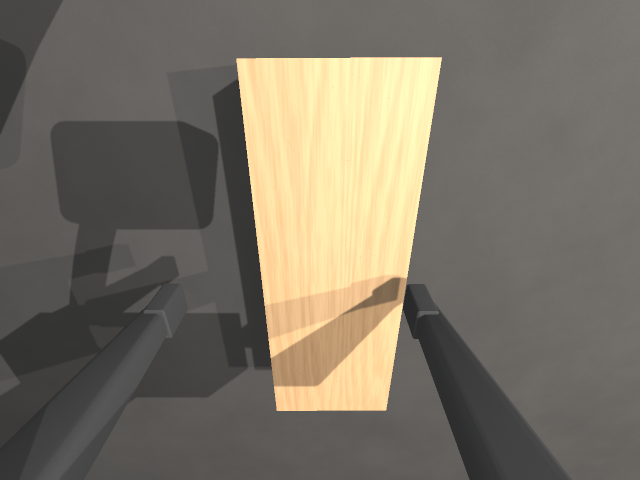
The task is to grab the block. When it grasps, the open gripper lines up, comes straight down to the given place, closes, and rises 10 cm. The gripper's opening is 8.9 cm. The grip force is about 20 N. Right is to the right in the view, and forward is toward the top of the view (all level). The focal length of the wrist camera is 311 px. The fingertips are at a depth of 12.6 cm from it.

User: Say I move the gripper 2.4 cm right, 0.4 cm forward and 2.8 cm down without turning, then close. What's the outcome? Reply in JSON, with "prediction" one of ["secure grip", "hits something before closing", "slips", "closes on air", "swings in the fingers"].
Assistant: {"prediction": "secure grip"}
